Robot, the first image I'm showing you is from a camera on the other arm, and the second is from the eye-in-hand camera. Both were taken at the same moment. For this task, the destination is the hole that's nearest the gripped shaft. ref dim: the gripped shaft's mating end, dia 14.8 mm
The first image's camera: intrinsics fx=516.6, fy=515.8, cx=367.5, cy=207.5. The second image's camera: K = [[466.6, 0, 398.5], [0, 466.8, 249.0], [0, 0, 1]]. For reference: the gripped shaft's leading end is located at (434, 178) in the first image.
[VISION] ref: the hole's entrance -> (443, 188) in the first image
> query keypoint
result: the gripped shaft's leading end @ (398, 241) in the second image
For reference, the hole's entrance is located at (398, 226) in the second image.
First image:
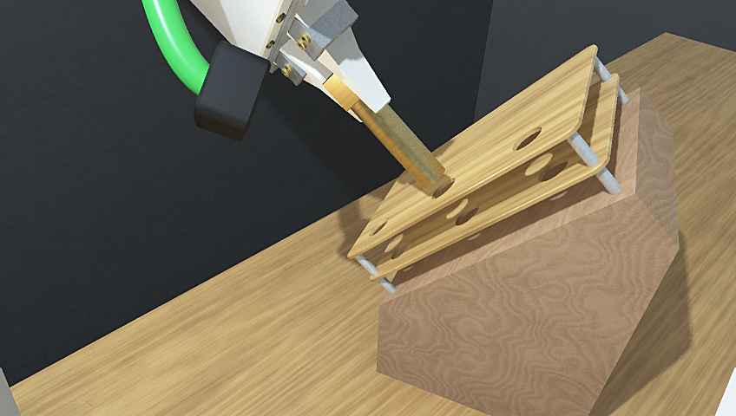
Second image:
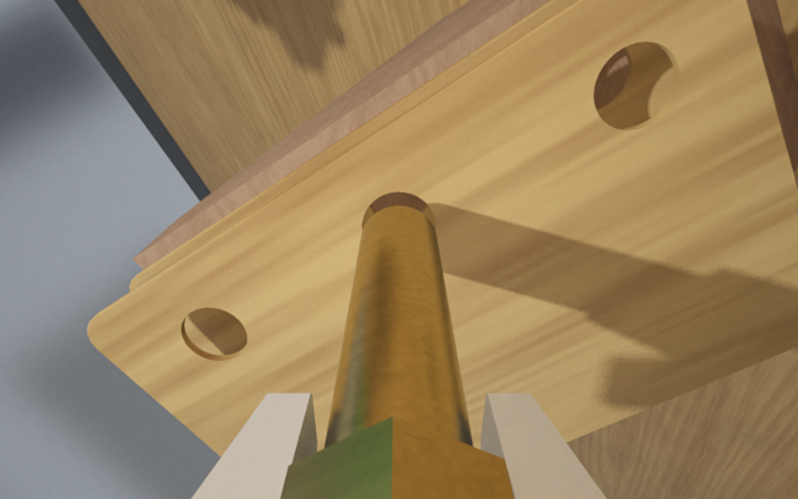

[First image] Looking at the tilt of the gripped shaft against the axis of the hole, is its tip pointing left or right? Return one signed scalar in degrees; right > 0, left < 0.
0
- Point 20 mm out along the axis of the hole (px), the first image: (417, 159)
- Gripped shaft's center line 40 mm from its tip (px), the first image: (380, 119)
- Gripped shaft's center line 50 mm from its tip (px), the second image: (398, 461)
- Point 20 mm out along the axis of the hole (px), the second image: (398, 274)
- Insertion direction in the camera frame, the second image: [0.00, -0.44, 0.90]
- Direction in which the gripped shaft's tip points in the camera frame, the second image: [0.00, -0.44, 0.90]
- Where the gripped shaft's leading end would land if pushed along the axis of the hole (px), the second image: (398, 226)
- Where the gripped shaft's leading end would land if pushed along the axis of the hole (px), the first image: (443, 188)
